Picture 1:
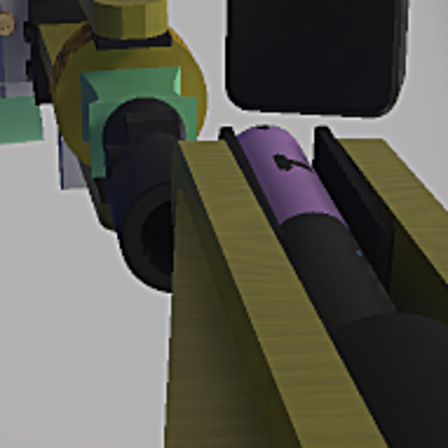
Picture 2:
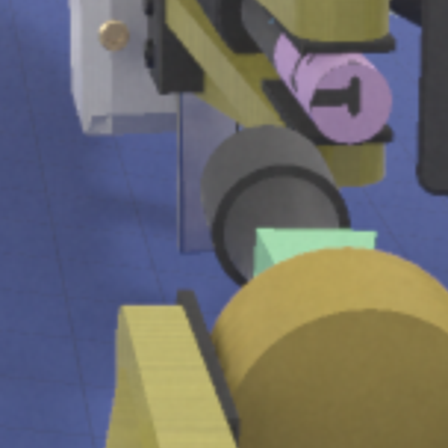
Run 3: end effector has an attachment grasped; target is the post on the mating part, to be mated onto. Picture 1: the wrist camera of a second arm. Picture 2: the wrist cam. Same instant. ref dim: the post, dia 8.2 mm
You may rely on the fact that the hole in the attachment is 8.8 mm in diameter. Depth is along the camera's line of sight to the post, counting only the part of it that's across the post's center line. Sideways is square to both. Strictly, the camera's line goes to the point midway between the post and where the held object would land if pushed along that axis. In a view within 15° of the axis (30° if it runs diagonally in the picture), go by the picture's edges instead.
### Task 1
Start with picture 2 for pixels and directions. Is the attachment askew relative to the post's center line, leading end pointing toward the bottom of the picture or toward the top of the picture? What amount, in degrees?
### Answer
0°

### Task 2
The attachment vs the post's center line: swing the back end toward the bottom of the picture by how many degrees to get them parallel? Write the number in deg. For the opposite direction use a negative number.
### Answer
0

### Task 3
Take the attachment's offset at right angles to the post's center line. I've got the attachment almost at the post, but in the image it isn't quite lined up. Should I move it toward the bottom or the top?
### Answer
top

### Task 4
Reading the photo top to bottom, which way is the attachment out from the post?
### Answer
Toward the bottom

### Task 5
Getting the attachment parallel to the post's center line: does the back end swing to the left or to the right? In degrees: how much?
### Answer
3° right

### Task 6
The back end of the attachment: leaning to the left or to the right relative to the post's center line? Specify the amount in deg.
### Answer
3° left
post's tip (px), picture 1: [262, 162]
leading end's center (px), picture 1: [181, 237]
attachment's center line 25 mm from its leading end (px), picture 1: [154, 164]
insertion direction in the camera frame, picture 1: [0.08, 0.37, -0.93]
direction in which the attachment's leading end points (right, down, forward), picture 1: [0.08, 0.32, -0.94]
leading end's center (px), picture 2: [264, 187]
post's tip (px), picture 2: [351, 103]
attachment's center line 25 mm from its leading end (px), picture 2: [294, 267]
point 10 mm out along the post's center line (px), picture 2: [372, 128]
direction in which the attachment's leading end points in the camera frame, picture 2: [-0.03, -0.34, 0.94]
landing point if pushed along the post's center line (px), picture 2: [260, 181]
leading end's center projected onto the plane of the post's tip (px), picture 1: [184, 246]

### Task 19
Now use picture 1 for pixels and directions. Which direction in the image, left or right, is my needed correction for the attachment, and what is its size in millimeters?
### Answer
Right, 11 mm

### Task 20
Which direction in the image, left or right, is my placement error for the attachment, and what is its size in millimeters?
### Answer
Left, 11 mm
